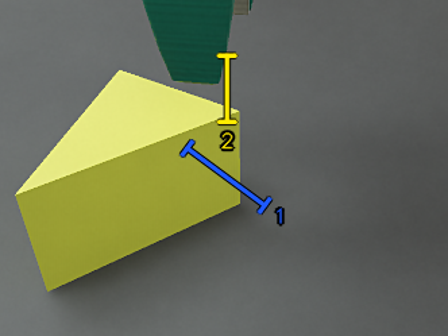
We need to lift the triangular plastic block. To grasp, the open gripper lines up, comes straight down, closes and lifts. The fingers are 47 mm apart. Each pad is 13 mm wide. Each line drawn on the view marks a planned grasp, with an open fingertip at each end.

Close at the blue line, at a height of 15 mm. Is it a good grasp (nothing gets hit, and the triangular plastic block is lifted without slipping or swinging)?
No
